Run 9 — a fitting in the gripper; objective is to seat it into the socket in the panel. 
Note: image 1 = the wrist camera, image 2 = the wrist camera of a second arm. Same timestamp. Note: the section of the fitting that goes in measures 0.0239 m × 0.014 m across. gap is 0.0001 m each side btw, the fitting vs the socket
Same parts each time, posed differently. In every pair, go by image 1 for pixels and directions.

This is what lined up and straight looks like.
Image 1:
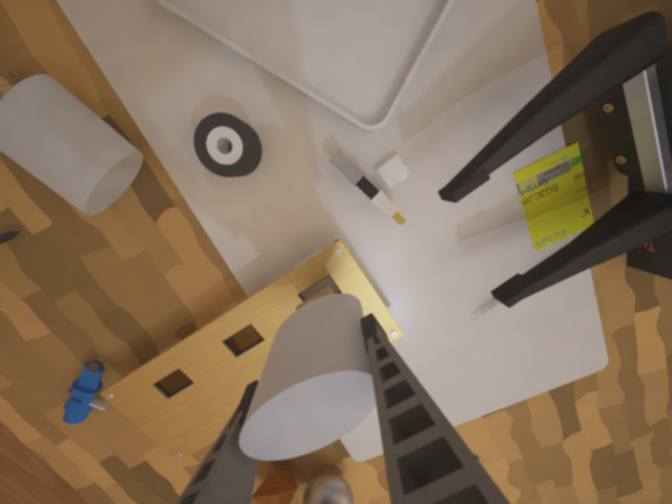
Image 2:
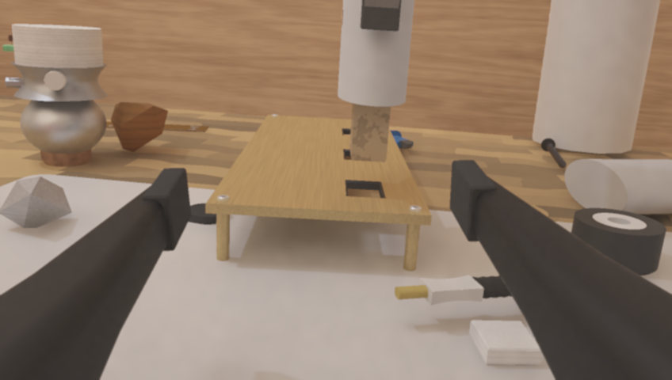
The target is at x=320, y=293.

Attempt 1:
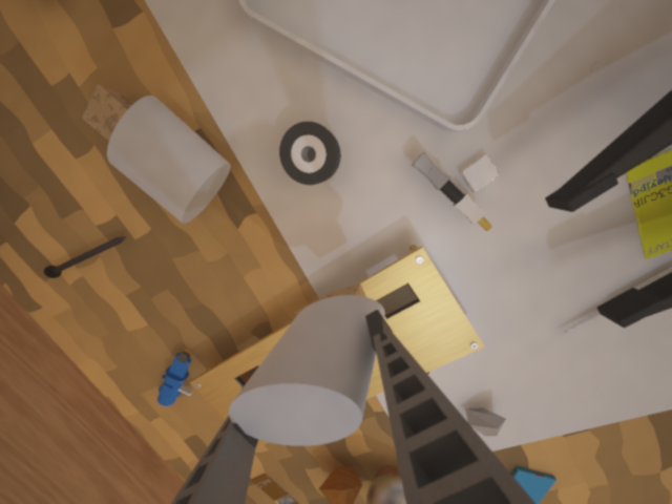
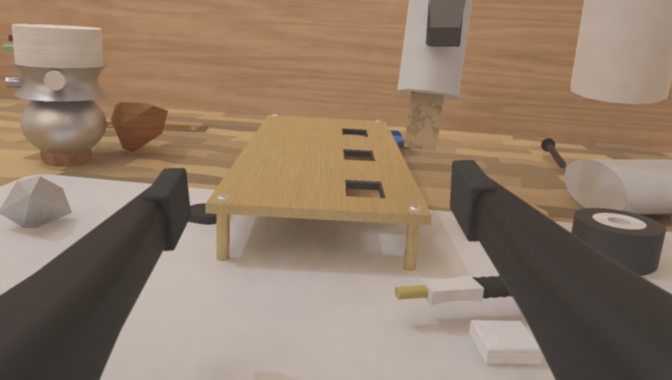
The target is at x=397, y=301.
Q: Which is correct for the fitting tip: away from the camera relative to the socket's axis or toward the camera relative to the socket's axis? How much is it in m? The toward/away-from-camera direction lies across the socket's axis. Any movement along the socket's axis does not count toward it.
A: 0.0111 m toward

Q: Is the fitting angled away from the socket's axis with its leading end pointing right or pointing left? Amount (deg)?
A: 10° right

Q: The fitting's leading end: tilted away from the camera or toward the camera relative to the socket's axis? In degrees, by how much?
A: 2° toward

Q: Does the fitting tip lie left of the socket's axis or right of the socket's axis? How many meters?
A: 0.0311 m left
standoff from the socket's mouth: 0.0144 m

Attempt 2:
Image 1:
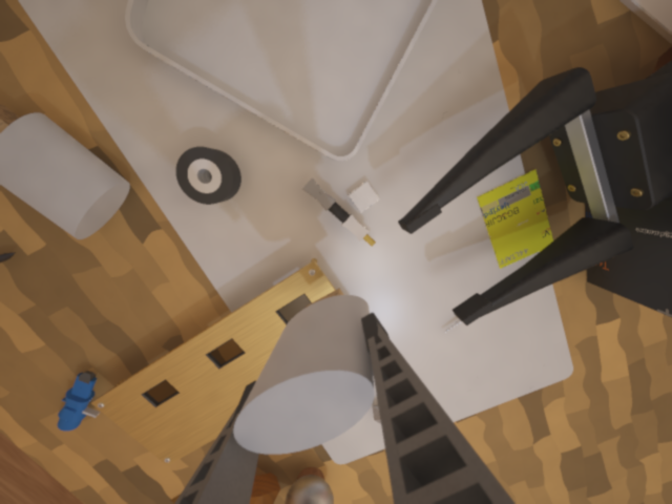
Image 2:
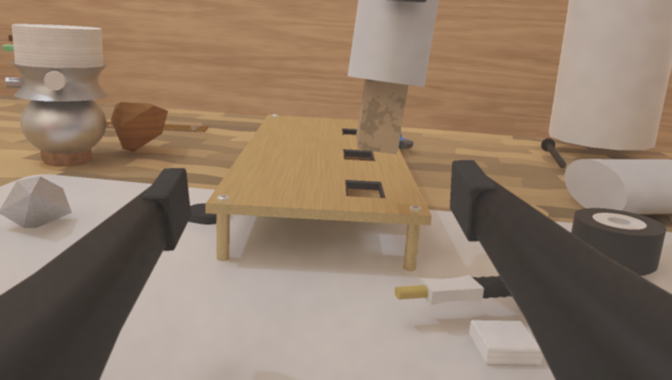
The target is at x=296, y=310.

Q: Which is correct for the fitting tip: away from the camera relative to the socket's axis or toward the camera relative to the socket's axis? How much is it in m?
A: 0.0203 m toward

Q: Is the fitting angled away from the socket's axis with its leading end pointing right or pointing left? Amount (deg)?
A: 7° right

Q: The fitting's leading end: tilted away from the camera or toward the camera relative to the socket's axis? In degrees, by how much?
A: 0°

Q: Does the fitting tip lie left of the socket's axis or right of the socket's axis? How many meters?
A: 0.0213 m right
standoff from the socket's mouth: 0.0240 m

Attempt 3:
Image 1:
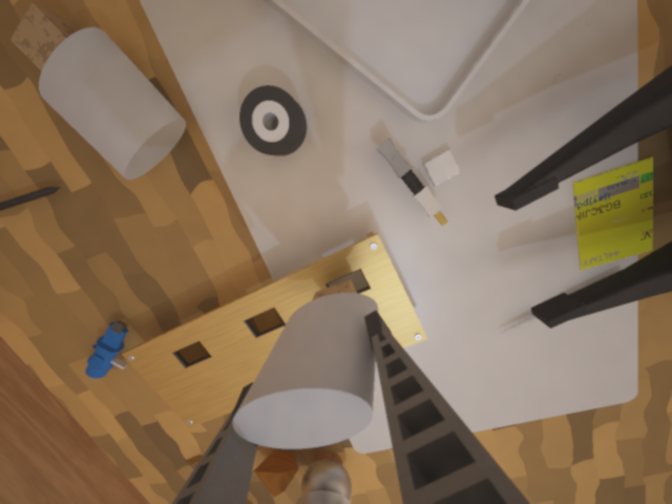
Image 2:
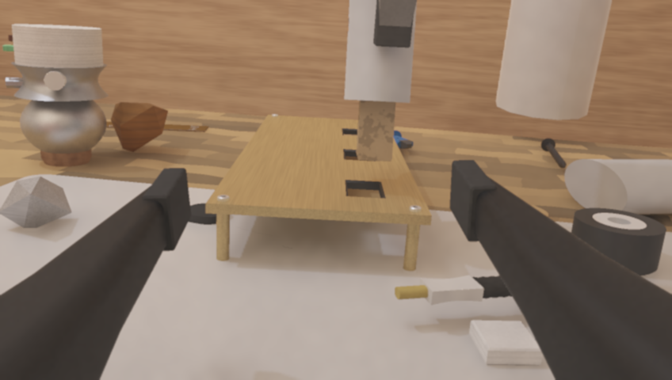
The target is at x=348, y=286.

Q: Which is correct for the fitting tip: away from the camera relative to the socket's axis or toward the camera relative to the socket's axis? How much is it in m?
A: 0.0000 m

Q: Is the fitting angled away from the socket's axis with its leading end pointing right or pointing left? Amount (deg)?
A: 6° right

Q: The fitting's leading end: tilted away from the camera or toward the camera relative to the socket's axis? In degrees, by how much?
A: 4° toward

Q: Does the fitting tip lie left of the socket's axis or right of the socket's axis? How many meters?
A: 0.0059 m left
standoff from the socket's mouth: 0.0122 m
